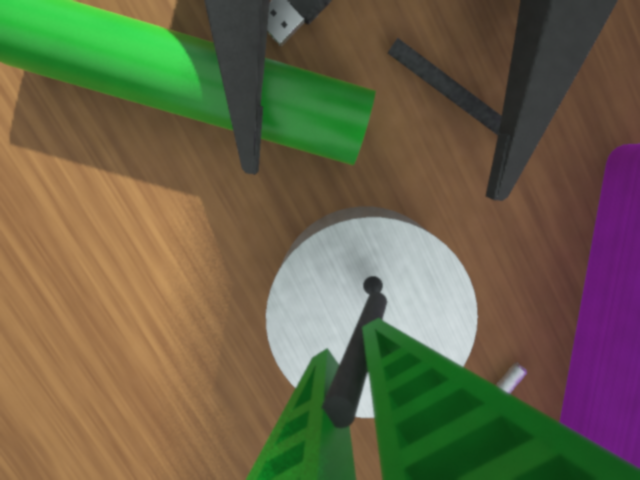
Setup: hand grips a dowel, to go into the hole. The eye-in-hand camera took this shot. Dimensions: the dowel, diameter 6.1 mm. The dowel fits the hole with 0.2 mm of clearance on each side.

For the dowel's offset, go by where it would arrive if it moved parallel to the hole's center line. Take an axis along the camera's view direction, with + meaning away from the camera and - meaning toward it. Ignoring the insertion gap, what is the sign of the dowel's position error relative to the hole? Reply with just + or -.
+

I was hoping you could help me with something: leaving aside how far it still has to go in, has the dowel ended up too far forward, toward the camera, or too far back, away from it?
back

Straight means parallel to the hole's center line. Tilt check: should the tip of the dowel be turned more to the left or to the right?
left
